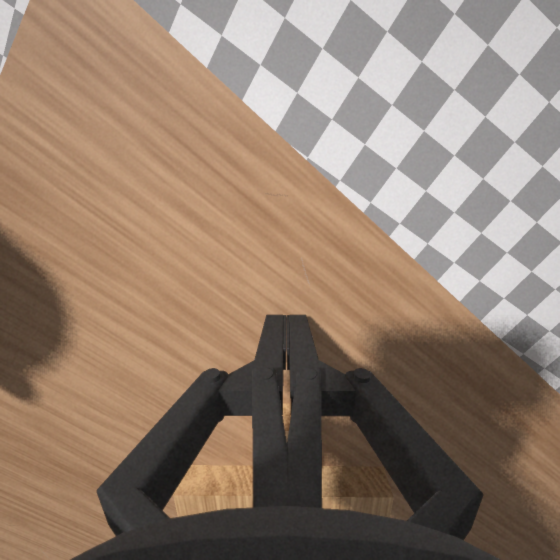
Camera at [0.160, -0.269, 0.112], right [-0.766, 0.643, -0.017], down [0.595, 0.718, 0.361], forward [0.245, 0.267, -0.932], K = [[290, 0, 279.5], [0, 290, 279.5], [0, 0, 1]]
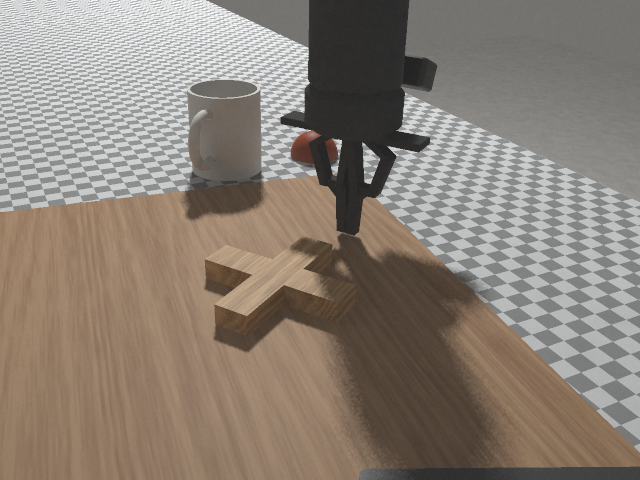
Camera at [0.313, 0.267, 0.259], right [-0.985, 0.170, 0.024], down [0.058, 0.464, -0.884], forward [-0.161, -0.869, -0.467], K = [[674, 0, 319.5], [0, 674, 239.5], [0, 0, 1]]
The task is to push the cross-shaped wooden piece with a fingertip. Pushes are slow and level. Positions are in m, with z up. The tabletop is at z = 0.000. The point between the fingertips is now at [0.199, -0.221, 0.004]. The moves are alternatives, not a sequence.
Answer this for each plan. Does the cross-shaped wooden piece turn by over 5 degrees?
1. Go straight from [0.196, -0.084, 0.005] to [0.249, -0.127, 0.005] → No.
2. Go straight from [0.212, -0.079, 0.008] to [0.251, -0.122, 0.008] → No.
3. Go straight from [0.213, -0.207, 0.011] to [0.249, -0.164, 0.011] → No.
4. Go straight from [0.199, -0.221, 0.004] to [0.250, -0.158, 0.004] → No.
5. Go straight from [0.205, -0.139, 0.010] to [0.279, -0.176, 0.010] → Yes.
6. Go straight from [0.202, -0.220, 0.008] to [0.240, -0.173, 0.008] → No.
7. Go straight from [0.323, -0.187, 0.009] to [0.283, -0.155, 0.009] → No.
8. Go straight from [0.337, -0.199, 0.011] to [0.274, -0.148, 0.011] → No.
